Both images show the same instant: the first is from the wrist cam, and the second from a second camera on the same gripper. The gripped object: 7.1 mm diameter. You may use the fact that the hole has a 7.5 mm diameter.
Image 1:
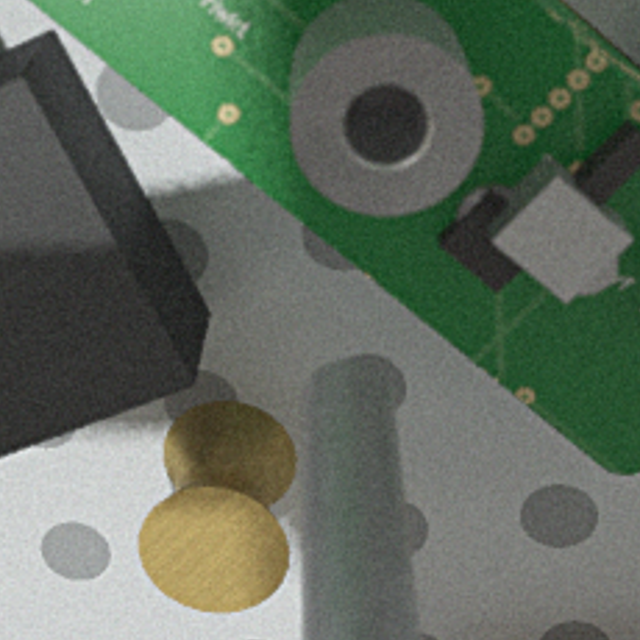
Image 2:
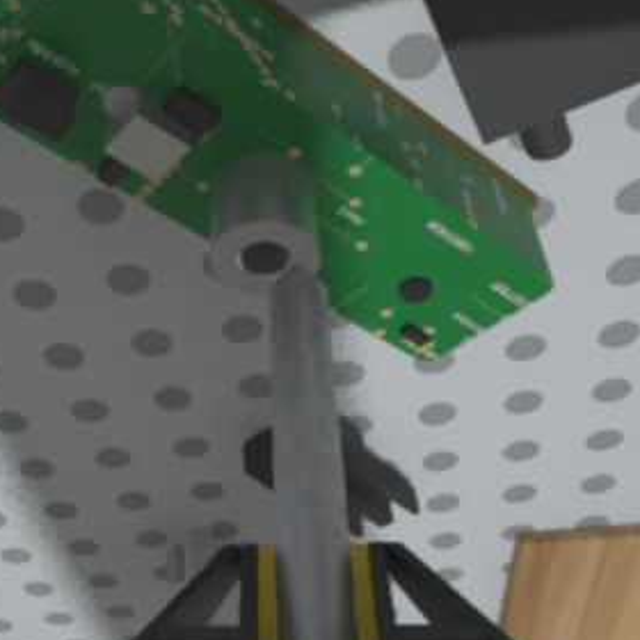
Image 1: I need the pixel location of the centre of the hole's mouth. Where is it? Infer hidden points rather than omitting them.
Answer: (386, 126)

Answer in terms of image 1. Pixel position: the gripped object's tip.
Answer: (346, 374)

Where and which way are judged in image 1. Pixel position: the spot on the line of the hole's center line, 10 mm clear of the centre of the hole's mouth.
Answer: (392, 165)

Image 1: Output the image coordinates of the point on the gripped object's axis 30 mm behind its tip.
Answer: (359, 602)

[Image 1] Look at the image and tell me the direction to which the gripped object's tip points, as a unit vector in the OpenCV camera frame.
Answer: [0.09, -0.31, 0.95]

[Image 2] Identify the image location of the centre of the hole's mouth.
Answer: (265, 260)

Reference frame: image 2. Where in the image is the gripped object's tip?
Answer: (296, 267)

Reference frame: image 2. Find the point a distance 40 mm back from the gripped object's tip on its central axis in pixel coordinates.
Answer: (314, 580)

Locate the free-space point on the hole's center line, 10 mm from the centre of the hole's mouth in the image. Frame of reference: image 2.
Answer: (266, 311)

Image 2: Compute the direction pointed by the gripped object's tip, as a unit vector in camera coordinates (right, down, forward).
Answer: [0.04, -0.70, 0.71]

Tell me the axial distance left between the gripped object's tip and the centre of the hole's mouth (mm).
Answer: 16.0 mm

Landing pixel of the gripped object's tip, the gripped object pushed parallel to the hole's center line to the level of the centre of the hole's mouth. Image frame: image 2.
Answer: (291, 182)

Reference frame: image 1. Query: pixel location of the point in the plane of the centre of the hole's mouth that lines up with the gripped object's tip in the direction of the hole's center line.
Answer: (341, 291)

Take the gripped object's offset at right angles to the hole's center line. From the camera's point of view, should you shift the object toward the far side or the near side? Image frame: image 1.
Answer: The near side
